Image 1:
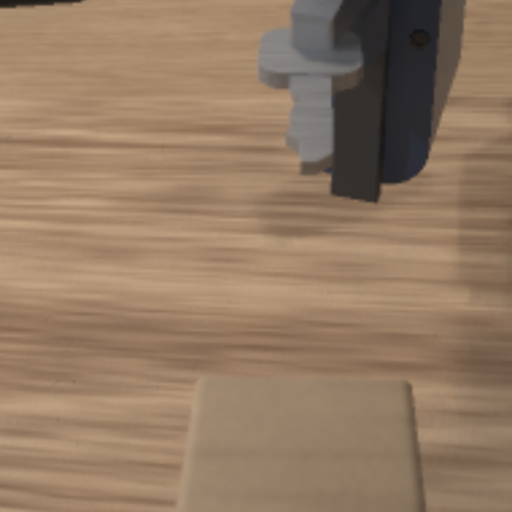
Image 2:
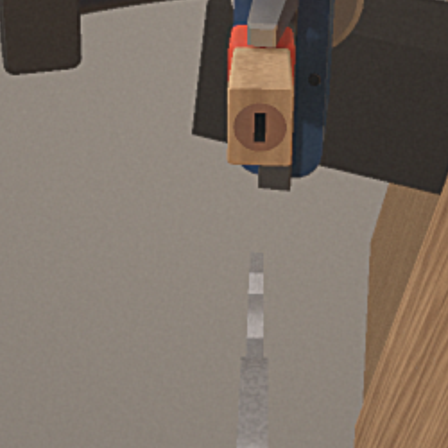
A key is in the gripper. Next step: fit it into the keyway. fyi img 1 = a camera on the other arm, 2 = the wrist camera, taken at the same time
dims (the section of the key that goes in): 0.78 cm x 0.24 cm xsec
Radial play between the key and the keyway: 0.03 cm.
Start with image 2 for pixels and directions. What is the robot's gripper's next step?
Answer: It's lined up and straight, so push it straight in.
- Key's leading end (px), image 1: [308, 168]
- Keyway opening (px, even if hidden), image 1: [302, 435]
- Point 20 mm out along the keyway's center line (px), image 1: [305, 307]
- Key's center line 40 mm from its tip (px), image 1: [310, 54]
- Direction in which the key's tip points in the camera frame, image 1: [0.00, 0.42, -0.91]
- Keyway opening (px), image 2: [259, 127]
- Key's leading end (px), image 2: [256, 257]
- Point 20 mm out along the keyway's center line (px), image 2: [259, 167]
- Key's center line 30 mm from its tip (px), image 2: [253, 402]
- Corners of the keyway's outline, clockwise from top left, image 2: [254, 112], [266, 112], [265, 142], [253, 142]
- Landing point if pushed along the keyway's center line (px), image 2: [259, 127]
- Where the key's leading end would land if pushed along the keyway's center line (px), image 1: [302, 435]
